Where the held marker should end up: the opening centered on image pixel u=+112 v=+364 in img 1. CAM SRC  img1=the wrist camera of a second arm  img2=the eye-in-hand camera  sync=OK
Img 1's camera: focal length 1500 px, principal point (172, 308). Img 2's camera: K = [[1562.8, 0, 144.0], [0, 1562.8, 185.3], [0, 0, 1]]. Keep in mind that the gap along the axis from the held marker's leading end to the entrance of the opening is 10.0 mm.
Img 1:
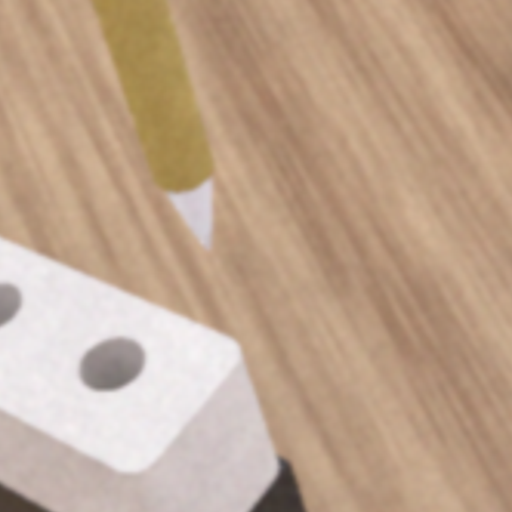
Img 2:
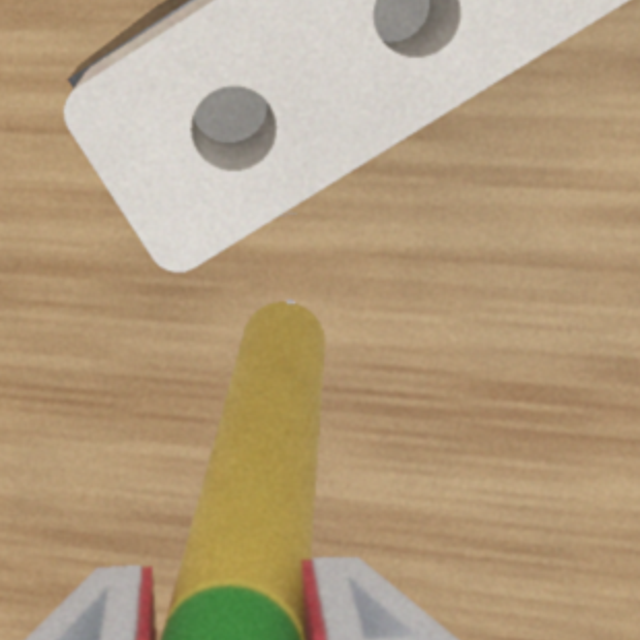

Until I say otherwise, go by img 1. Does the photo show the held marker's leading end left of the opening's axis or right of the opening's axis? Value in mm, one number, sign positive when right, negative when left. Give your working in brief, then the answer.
Leading end at (208, 247), opening at (112, 364)
Gap along the axis ≈ 10.0 mm
Pushed straight in, it lands at (219, 282)
Its miss has a component of 130.0 px right
Scale that way ≈ 5.15 px/mm
Offset = 130.0 / 5.15 = 25.2 mm
So: +25.2
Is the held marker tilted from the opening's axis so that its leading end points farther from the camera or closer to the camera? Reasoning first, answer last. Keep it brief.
Leading end at (208, 247)
50 mm back along its center line: (148, 61)
If it were straight, that would be at (140, 44)
The difference has a component of 18.1 px closer to the camera
At about 3.6 px/mm, that's 18.1 / 3.6 = 5.0 mm
Its rear end leans asin(5.0 / 50) = 6° that way, so its leading end points farther from the camera
So: farther
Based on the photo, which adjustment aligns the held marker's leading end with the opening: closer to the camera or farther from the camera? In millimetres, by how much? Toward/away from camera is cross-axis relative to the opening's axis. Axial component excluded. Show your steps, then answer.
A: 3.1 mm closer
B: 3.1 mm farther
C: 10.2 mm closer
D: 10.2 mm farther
Leading end at (208, 247), opening at (112, 364)
Gap along the axis ≈ 10.0 mm
Pushed straight in, it lands at (219, 282)
Its miss has a component of 37.8 px farther from the camera
Scale that way ≈ 3.72 px/mm
Offset = 37.8 / 3.72 = 10.2 mm
So: C
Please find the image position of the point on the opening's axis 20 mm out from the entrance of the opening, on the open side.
(81, 295)
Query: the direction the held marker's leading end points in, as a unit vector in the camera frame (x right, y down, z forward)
[0.21, 0.58, 0.78]
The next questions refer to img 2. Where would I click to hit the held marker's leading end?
(290, 303)
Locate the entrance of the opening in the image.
(233, 128)
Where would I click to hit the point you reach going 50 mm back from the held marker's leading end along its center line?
(274, 399)
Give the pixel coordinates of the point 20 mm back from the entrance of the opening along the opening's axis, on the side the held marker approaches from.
(237, 146)
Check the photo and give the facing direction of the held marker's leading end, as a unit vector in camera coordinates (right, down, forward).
[0.13, -0.16, 0.98]
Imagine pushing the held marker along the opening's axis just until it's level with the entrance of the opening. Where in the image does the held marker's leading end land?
(286, 288)
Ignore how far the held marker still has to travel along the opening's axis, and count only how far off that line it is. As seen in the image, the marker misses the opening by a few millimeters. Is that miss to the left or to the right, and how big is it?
To the right, 8.7 mm
